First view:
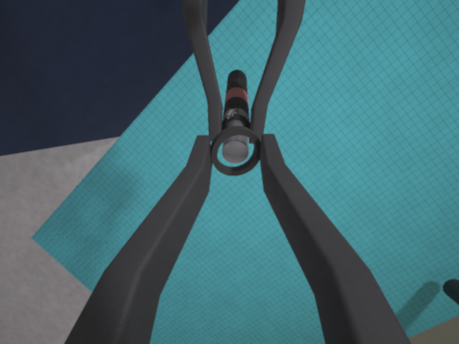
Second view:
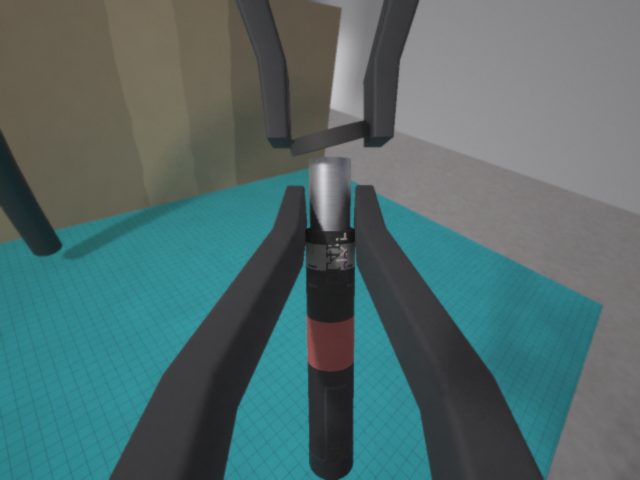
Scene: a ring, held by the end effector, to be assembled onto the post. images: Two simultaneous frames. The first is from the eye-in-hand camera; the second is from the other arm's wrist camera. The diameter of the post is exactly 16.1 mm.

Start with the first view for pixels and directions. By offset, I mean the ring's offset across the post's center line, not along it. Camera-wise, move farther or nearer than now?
Farther

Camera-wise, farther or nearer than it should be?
Nearer

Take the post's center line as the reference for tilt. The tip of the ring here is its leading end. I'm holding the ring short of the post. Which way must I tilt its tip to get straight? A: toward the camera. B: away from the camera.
A

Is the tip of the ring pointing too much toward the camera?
No

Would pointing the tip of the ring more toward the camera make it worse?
No

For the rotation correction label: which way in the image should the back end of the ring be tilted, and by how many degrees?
Left, 14°

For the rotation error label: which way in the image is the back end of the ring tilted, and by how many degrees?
Right, 14°
